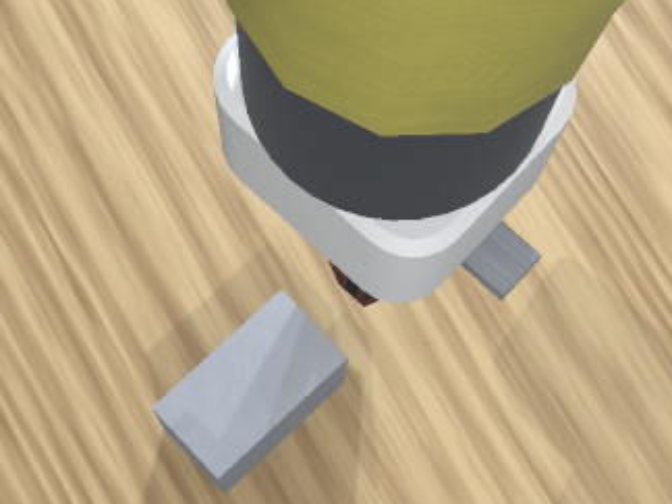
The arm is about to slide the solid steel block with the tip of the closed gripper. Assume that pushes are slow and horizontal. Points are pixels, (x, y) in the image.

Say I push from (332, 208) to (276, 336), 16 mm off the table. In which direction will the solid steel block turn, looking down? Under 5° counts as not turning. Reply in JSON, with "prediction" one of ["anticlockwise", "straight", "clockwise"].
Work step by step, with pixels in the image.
In the image, it goes mostly down.
The center of mass is at (252, 395).
The push's line passes through the center of mass.
Pushing down, through the center of mass, slides it with almost no turn.
Answer: {"prediction": "straight"}
